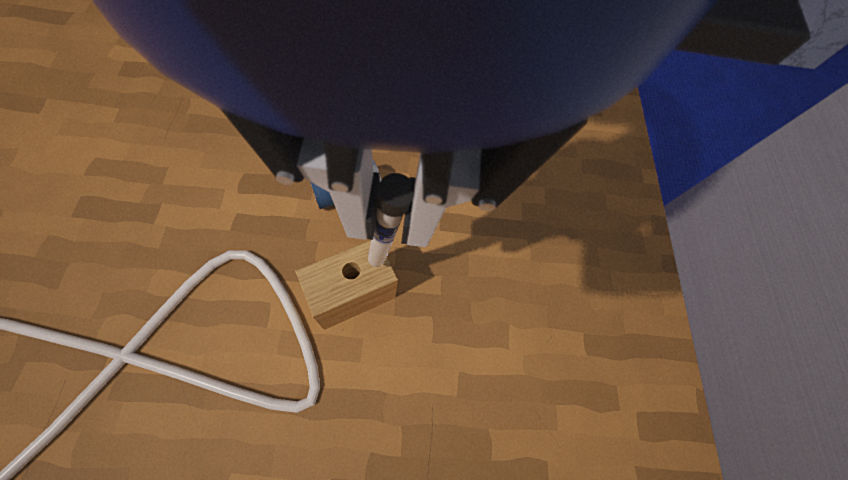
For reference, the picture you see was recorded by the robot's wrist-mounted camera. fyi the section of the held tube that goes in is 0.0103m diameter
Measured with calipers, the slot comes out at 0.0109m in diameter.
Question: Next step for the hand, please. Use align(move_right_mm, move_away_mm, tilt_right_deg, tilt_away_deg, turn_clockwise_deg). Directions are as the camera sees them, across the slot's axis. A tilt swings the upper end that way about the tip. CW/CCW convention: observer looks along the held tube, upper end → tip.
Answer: align(-15.6, -1.7, -4, 7, 0)

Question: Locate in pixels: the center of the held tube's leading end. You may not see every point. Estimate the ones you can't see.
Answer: (376, 258)

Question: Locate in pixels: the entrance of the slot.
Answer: (351, 270)

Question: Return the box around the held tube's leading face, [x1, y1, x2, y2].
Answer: [368, 251, 384, 266]

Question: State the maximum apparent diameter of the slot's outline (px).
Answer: 19 px

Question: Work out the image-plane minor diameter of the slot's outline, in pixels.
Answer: 17 px

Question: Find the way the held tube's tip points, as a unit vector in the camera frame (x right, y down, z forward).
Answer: [-0.17, 0.29, 0.94]

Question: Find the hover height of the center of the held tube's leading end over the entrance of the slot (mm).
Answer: 10.4 mm

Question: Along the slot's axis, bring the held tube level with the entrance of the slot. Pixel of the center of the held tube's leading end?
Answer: (376, 264)

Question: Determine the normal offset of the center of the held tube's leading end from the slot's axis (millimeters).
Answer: 15.7 mm
